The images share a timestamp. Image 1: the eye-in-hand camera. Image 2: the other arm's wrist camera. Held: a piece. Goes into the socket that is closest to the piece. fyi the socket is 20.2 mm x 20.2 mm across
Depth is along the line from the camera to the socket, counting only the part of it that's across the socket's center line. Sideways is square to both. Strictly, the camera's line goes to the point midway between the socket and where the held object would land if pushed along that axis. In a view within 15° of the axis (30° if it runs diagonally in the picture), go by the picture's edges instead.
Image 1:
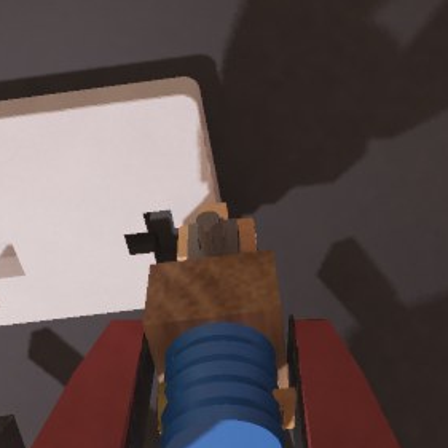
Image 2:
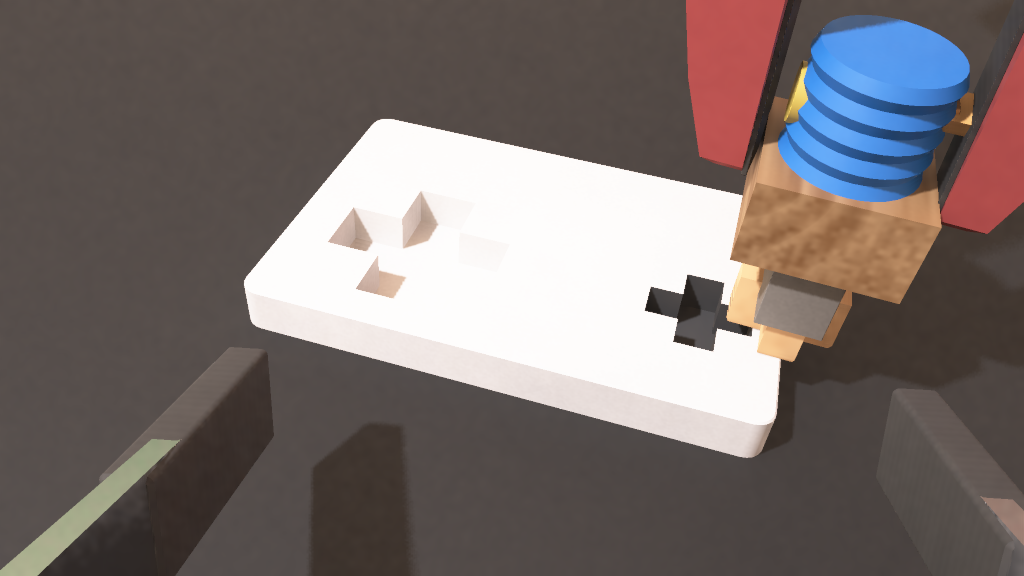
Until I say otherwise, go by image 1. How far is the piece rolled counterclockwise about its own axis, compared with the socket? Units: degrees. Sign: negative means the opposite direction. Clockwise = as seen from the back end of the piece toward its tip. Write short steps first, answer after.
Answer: Across its tip, its midline runs from (182, 235) to (252, 226)
Matched to the socket, that would run from (183, 235) to (252, 226)
So it's rolled about 1° clockwise
=> -1

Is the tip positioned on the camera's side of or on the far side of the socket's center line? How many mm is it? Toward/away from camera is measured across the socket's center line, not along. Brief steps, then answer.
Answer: Image 1: tip at (217, 230), socket at (164, 240)
Image 2: tip at (778, 323), socket at (699, 311)
Let g be the gap along the axis, d the offset away from image 1's camera, and s the offset to the right in image 1
s ≈ 13.9 mm
In image 1 it looks -3.9 mm out along the axis: 0.68 g + 0.73 d - 0.05 s = -3.9
In image 2 it looks 1.9 mm out along the axis: 0.76 g - 0.64 d - 0.11 s = 1.9
Solving: g = 0.5 mm, d = -4.8 mm
=> Camera's side, 4.8 mm

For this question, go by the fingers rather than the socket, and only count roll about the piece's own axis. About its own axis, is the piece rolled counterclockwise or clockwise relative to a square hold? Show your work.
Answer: Across its tip, its midline runs from (182, 235) to (252, 226)
Square in the fingers, that would run from (182, 232) to (252, 229)
So it's rolled about 7° counterclockwise
=> Counterclockwise

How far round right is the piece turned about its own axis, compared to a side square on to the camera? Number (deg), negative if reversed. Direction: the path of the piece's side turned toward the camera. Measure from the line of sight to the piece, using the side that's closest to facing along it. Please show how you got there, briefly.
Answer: Across its tip, its midline runs from (182, 235) to (252, 226)
Square to the camera, that would run from (182, 232) to (252, 229)
So it's rolled about 6° left
=> -6

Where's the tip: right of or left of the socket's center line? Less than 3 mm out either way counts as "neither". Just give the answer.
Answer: Right

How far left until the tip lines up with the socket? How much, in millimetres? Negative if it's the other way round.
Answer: 13.9

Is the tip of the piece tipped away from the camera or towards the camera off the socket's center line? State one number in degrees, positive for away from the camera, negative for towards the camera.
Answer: -1

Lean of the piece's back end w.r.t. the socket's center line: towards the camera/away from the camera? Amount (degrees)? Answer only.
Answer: Away, 1°

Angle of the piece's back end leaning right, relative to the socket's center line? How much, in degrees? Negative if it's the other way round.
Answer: 1
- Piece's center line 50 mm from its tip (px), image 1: (222, 421)
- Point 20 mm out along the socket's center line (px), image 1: (156, 300)
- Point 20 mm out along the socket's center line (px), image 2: (724, 227)
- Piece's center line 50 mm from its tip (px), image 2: (878, 88)
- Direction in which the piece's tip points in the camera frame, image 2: [-0.08, 0.72, 0.68]
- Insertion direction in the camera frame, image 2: [-0.07, 0.75, 0.66]
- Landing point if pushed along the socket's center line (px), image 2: (777, 324)
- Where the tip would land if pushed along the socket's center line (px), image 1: (217, 229)

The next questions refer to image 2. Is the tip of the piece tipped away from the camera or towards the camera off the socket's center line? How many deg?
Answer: Away, 1°
